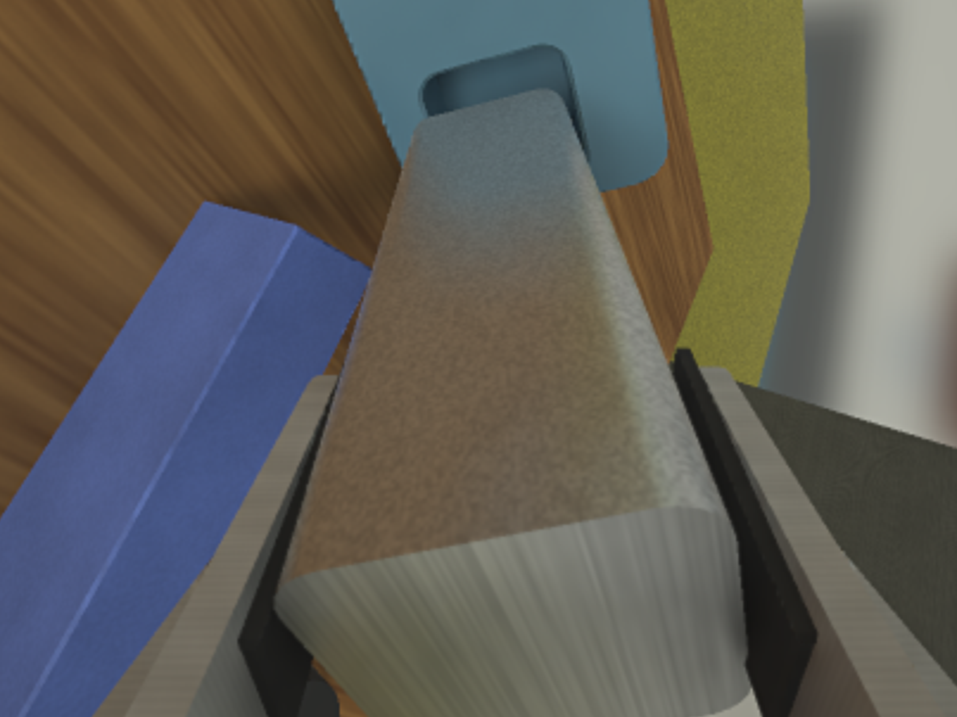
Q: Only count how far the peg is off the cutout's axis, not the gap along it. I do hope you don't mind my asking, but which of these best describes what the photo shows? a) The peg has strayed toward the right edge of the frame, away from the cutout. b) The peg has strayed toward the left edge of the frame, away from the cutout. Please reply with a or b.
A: b
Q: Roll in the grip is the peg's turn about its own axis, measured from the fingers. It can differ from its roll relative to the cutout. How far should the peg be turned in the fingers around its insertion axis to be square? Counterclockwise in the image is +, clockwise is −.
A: -12.7°
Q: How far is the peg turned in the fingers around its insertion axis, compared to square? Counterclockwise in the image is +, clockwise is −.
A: 12.7°
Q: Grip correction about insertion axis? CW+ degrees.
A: +12.7°
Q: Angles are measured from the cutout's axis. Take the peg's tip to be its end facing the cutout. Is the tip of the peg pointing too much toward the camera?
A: No
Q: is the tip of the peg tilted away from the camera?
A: yes
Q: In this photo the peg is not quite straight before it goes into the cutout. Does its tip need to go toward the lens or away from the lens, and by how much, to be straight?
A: Toward the lens, 2.1°
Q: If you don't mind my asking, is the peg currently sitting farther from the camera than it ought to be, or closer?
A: farther
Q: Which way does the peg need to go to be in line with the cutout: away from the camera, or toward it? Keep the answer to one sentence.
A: It needs to go toward the camera.
